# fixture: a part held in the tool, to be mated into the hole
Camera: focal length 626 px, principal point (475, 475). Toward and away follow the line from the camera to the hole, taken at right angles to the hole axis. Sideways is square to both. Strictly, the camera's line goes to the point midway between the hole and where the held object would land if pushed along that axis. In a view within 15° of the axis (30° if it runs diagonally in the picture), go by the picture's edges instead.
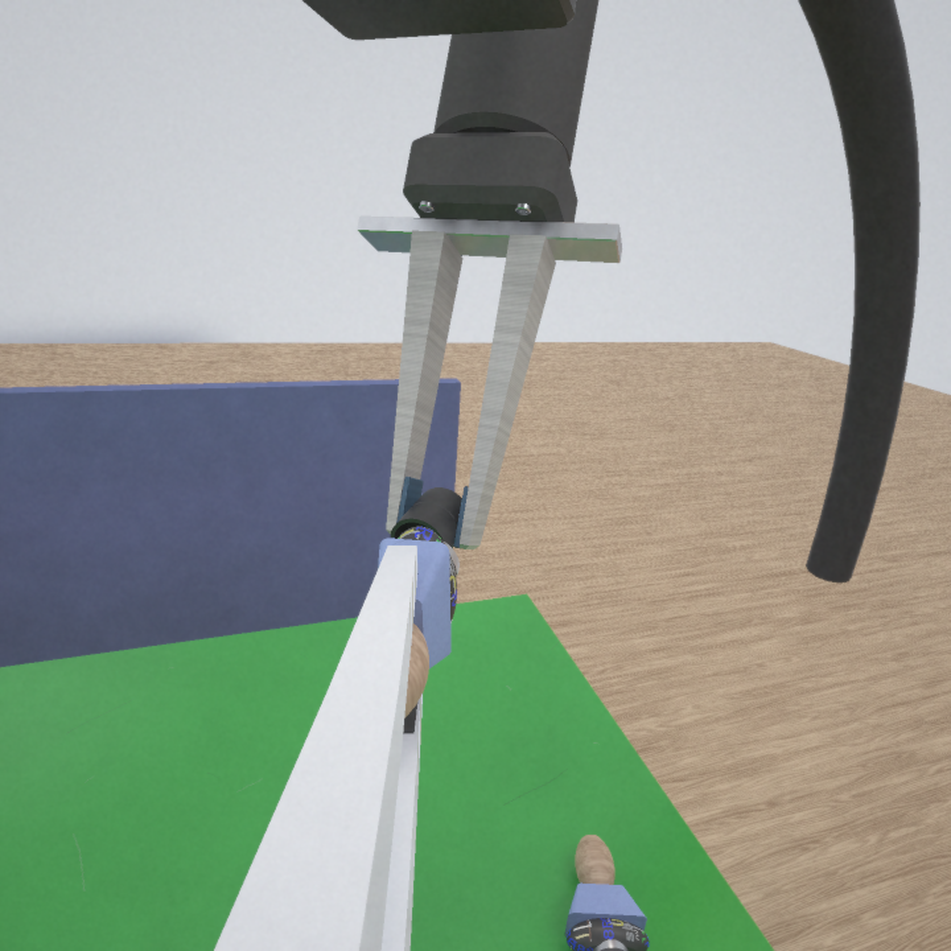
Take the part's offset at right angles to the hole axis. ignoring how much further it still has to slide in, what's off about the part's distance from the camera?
it's too close
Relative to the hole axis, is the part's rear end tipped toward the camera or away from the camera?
toward
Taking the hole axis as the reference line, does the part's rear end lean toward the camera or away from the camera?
toward
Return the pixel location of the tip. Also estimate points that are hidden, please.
(433, 559)
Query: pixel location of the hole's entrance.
(417, 545)
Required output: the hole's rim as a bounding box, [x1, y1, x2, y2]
[393, 522, 441, 567]
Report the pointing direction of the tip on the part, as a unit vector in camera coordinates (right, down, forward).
[0.16, -0.38, 0.91]
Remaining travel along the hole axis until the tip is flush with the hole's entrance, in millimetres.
12.1 mm
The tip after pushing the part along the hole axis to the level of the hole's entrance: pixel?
(448, 539)
